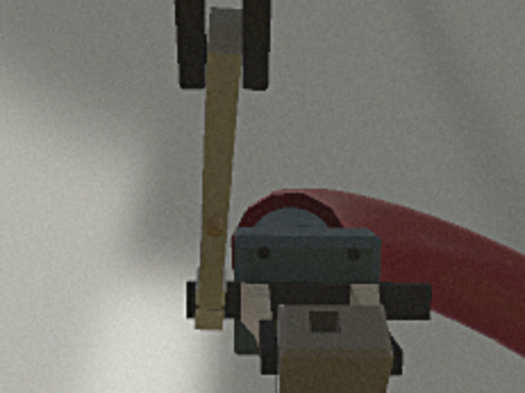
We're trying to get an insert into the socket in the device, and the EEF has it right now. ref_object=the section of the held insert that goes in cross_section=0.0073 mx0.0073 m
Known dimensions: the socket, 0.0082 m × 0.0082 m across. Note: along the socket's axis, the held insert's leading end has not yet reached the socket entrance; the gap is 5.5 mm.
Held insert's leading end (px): (208, 319)
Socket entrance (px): (324, 321)
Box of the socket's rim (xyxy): [308, 310, 341, 333]
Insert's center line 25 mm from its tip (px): (212, 254)
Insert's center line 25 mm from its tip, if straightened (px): (206, 249)
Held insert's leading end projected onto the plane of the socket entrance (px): (209, 333)

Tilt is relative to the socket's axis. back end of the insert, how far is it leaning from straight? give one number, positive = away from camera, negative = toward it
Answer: -3.7°

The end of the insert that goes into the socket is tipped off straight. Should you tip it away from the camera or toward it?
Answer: toward

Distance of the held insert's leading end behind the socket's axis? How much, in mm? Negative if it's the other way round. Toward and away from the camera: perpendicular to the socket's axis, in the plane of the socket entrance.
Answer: -6.2

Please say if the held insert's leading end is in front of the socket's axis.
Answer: Yes

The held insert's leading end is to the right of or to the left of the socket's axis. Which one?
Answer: Left

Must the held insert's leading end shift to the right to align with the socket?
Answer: Yes

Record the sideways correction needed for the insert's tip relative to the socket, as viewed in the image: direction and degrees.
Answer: Right, 3.8°

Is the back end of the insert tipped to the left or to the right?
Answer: right
